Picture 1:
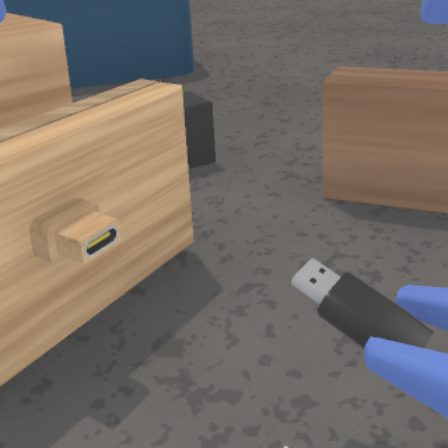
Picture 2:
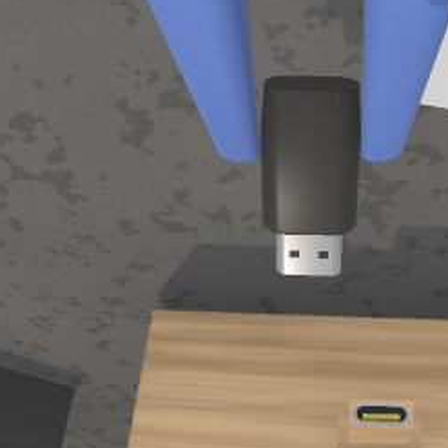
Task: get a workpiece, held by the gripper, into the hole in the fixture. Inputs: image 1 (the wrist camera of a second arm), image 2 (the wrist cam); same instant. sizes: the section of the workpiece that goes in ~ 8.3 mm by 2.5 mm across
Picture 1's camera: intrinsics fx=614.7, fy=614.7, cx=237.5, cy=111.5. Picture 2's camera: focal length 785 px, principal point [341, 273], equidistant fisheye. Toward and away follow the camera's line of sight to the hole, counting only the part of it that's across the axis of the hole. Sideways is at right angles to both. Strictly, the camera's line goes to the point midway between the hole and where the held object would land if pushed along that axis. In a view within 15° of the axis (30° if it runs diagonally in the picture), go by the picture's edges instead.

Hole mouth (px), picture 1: [101, 241]
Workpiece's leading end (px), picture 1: [301, 270]
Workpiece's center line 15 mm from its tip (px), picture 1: [368, 317]
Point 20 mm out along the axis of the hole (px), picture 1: [174, 265]
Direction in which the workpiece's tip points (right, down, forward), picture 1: [-0.79, -0.48, 0.39]
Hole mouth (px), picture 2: [381, 414]
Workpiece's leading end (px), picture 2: [308, 271]
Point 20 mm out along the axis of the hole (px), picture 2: [387, 359]
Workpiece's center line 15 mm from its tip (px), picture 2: [310, 166]
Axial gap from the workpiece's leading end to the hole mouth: 42.2 mm
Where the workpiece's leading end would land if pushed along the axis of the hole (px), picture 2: [317, 410]
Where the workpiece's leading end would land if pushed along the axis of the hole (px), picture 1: [137, 220]
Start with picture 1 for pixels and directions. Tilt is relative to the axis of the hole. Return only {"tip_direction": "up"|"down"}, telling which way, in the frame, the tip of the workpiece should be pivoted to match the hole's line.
{"tip_direction": "down"}
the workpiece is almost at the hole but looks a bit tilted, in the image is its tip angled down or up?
its tip is angled up.
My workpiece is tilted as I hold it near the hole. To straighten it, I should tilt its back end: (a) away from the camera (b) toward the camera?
b
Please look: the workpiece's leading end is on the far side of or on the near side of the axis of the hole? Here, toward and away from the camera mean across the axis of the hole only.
Far side
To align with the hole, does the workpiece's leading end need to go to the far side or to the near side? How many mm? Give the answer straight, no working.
9.2 mm to the near side
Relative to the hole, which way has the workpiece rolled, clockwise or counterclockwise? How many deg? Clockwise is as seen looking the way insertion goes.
2° counterclockwise
